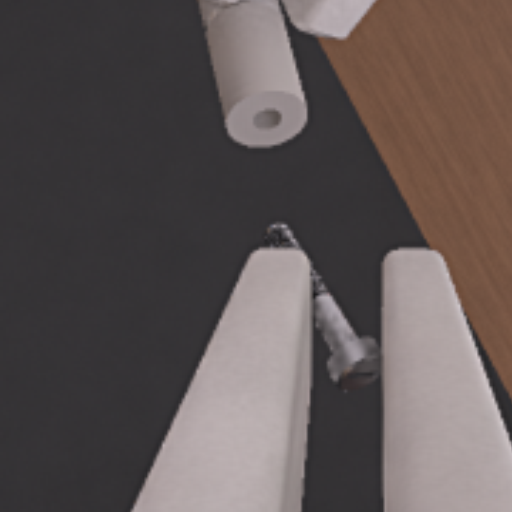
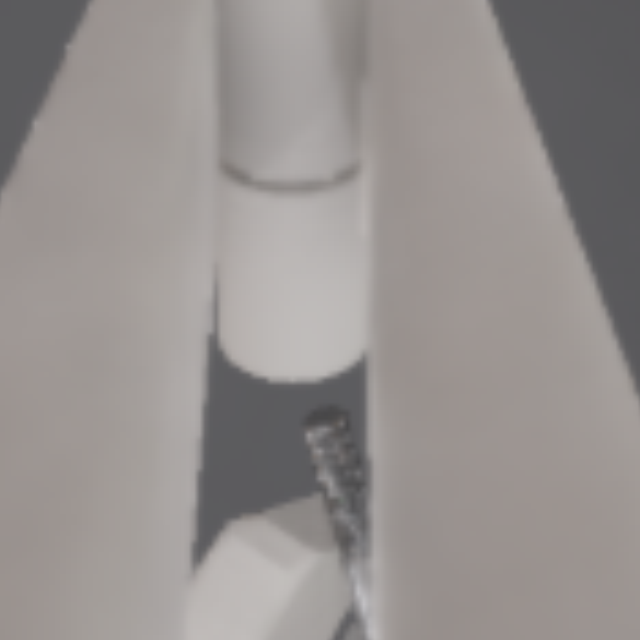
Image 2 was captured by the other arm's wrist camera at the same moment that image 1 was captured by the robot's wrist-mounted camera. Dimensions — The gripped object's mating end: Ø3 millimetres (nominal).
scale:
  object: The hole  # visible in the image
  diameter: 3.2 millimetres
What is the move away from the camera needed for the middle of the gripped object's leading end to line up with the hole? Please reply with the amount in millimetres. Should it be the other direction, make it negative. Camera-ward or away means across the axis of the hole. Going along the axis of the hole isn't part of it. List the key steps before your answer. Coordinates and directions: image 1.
Image 1: leading end at (275, 232), hole at (267, 119)
Image 2: leading end at (324, 417), hole at (294, 333)
Let g be the gap along the axis, d the offset away from image 1's camera, and s the offset to the right in image 1
s ≈ -2.0 mm
In image 1 it looks 11.7 mm out along the axis: 0.76 g + 0.65 d + 0.01 s = 11.7
In image 2 it looks 5.3 mm out along the axis: 0.79 g - 0.47 d + 0.4 s = 5.3
Solving: g = 10.9 mm, d = 5.3 mm
Answer: -5.3
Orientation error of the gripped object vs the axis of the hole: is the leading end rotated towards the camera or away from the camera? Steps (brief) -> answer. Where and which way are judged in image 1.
If it were straight, the gripped object would be seen about 54° from end-on
It's seen about 57° from end-on
Its tail end leans 57 - 54 = 3° away from the camera, so its leading end points towards the camera
Answer: towards
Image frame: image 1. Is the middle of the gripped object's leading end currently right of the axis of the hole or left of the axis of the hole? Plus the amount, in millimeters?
2.0 mm left
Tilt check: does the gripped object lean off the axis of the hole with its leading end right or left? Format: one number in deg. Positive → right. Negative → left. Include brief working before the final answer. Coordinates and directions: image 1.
Leading end at (275, 232)
10 mm back along its center line: (318, 301)
If it were straight, that would be at (293, 308)
The difference has a component of 25.9 px right
At about 9.66 px/mm, that's 25.9 / 9.66 = 2.7 mm
Its tail end leans asin(2.7 / 10) = 16° that way, so its leading end points left
Answer: -16
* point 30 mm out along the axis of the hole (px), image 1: (324, 353)
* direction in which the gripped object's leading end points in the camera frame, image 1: [-0.48, -0.76, 0.43]
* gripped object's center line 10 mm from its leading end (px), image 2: (359, 546)
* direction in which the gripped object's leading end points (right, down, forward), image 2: [-0.23, -0.88, -0.43]
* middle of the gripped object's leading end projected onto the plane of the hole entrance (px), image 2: (324, 279)
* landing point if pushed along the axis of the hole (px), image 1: (256, 154)
